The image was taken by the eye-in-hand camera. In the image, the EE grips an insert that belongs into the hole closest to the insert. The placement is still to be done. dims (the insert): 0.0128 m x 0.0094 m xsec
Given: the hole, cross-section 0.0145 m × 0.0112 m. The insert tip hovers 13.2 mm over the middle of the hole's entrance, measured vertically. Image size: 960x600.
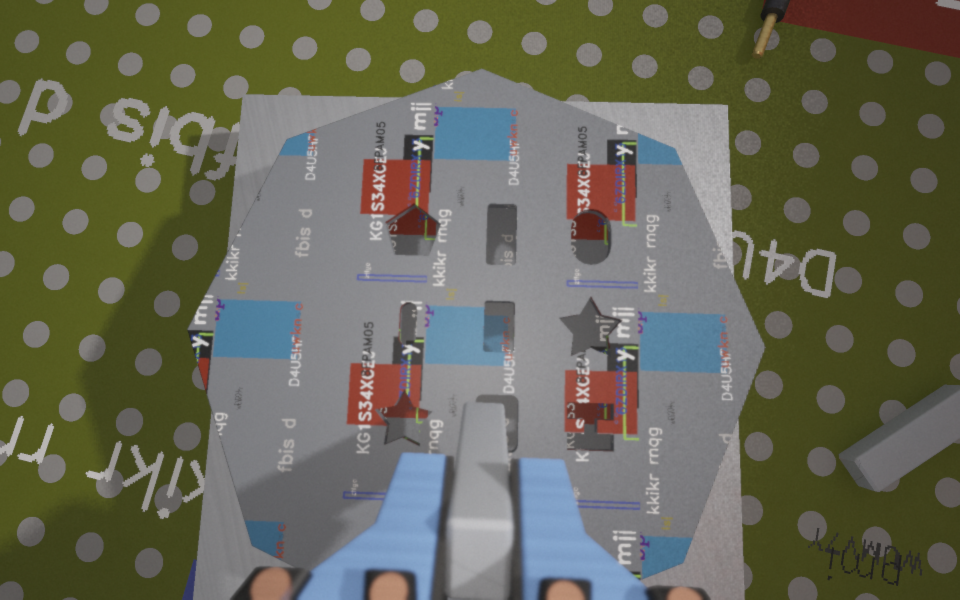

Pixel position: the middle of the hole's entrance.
(496, 423)
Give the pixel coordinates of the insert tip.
(482, 427)
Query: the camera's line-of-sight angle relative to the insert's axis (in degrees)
24°
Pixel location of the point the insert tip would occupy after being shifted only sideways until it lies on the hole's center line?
(497, 429)
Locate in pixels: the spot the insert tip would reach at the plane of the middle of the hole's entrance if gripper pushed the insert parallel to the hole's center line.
(483, 421)
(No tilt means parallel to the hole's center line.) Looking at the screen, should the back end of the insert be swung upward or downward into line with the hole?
upward
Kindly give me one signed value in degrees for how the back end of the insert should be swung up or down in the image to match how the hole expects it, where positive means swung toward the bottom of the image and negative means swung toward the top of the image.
-17°
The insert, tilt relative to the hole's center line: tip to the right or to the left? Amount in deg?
0°
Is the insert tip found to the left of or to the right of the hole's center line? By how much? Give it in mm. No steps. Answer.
left, 3.4 mm
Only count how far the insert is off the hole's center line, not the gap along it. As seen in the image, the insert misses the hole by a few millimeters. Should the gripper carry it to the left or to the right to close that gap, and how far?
To the right, 3.4 mm
